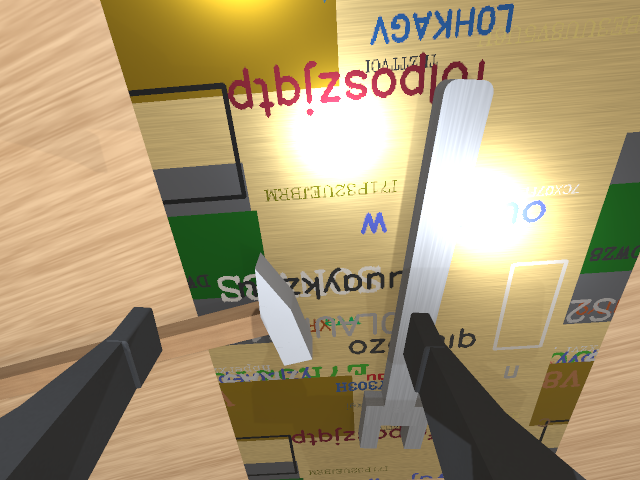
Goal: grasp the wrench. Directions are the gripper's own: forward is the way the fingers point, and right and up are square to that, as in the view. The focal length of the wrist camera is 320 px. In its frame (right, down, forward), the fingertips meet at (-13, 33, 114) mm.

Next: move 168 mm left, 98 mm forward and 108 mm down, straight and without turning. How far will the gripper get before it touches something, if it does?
About 192 mm

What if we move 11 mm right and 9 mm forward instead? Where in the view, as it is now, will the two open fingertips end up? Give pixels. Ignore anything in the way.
(198, 313) and (428, 317)

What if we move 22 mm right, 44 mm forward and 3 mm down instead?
(246, 271) and (428, 275)

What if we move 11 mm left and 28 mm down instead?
(142, 385) and (367, 388)

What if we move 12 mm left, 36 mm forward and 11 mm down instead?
(170, 294) and (358, 298)

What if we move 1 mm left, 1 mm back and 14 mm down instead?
(161, 360) and (397, 364)

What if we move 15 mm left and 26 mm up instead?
(94, 264) and (372, 270)

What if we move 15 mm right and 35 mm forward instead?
(227, 276) and (421, 280)

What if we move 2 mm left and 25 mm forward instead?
(180, 288) and (387, 293)
